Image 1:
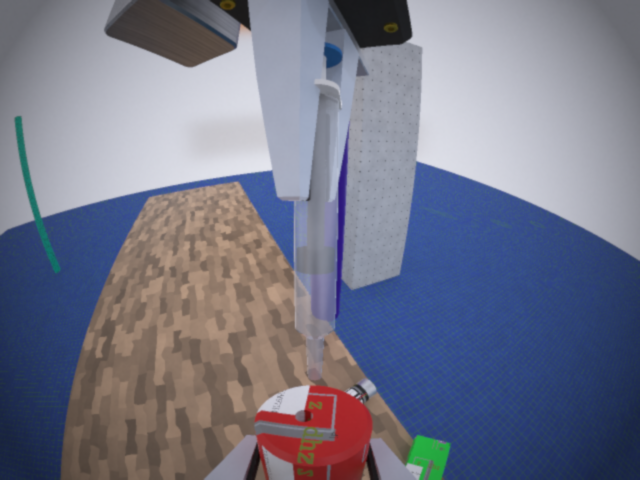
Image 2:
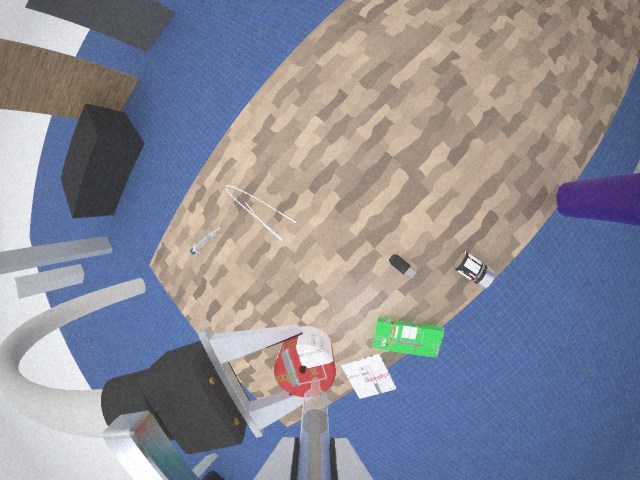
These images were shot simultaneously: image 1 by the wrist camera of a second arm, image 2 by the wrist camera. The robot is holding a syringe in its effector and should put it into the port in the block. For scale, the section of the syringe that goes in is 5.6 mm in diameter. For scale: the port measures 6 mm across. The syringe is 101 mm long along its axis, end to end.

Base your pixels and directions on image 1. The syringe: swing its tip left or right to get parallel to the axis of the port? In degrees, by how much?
0 deg
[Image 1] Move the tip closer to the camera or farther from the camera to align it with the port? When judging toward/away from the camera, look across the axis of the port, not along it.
Closer
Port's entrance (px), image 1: x=303, y=415
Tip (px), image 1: x=314, y=376
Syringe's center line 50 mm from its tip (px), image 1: x=315, y=222
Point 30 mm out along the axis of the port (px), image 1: x=302, y=340
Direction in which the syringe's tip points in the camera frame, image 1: [-0.01, 0.99, 0.13]
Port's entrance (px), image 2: x=303, y=369
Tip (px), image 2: x=315, y=380
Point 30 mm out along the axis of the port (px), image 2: x=300, y=395
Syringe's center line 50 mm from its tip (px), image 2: x=314, y=436
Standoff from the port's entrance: 12.3 mm
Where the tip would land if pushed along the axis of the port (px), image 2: x=315, y=370
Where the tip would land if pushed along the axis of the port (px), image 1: x=314, y=402
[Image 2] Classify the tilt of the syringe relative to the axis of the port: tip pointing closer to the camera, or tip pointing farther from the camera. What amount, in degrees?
0 deg
